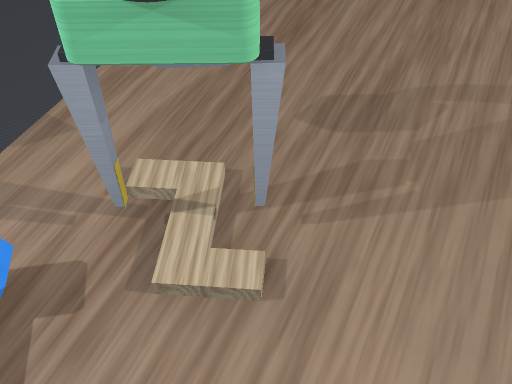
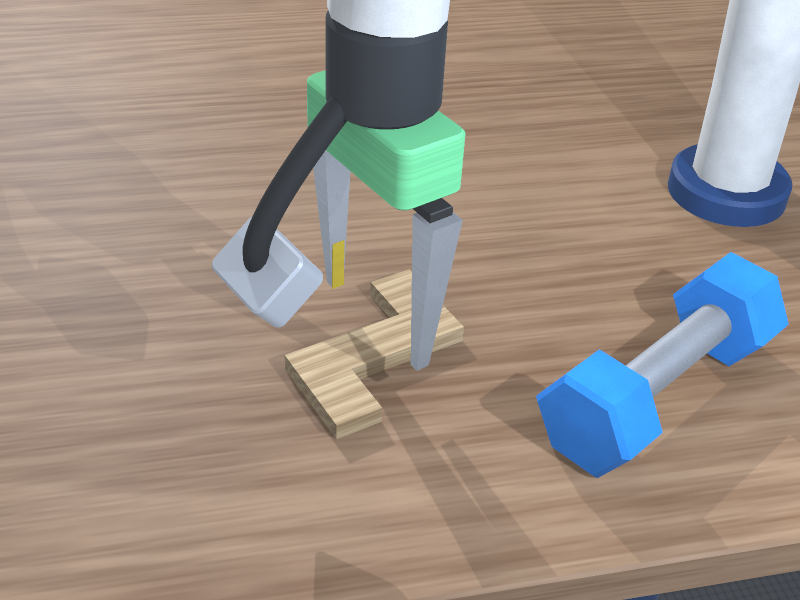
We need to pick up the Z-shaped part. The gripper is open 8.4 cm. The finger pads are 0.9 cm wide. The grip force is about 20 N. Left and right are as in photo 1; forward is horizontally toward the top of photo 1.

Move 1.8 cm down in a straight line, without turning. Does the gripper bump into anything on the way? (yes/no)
no
